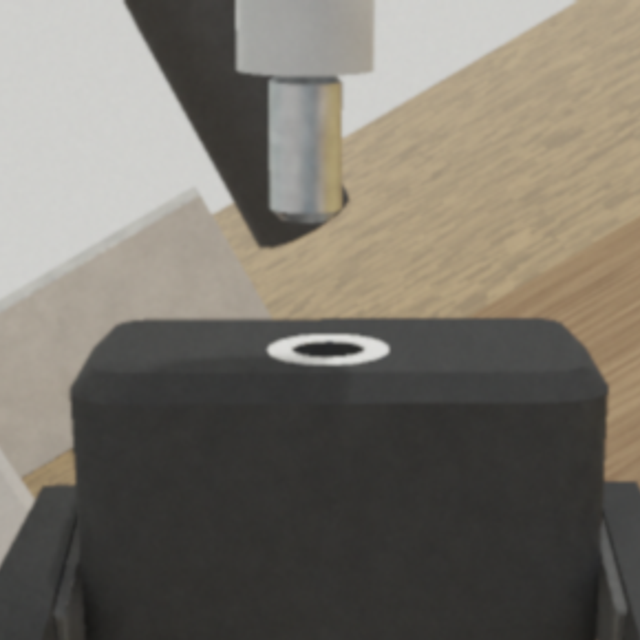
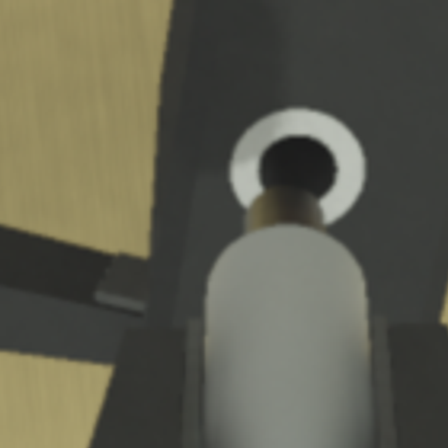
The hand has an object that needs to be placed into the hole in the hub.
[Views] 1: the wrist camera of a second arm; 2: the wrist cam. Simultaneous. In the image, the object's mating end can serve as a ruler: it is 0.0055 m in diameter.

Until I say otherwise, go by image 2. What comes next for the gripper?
Move the object 1 mm right and 2 mm farther from the camera. Then guide it straight in.
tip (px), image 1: (306, 218)
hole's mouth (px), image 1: (328, 349)
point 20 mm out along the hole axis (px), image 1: (326, 91)
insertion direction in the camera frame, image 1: [0.00, 0.94, 0.34]
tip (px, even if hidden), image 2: (284, 215)
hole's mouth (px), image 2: (297, 170)
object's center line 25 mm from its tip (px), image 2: (288, 412)
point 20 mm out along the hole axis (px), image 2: (304, 305)
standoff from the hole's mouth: 11 mm
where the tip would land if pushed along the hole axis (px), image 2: (282, 147)
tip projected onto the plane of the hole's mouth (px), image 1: (307, 354)
